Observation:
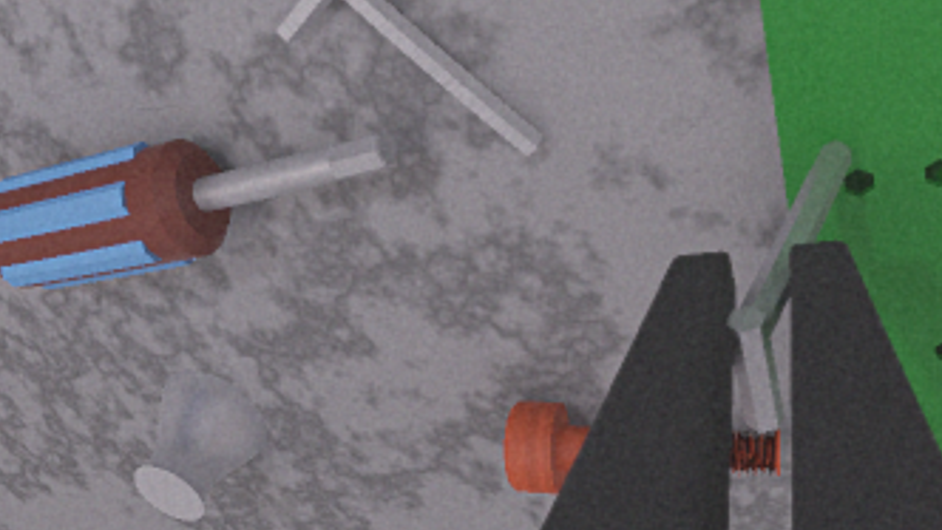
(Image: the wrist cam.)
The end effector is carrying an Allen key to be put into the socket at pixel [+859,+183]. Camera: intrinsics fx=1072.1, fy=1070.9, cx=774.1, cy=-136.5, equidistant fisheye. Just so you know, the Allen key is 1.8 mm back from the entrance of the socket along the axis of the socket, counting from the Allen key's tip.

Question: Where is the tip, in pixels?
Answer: x=837, y=152

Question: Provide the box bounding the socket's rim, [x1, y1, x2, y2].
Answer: [843, 169, 874, 196]

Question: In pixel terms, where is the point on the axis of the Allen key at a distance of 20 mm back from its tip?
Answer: x=803, y=224

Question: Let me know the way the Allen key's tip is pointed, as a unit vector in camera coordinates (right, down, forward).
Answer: [0.30, -0.29, 0.91]

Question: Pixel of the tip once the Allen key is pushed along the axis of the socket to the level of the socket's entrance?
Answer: x=836, y=146

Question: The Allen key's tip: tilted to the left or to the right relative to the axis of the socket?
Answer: right

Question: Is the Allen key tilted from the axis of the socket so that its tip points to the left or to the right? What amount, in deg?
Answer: 17° right

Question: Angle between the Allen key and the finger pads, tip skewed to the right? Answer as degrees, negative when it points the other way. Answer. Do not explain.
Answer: 17

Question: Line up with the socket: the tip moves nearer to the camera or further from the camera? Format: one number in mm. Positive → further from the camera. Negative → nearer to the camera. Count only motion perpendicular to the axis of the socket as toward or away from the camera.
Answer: 7.5

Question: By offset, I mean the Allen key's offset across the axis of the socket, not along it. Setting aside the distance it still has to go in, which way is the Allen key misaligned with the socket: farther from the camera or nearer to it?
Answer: Nearer
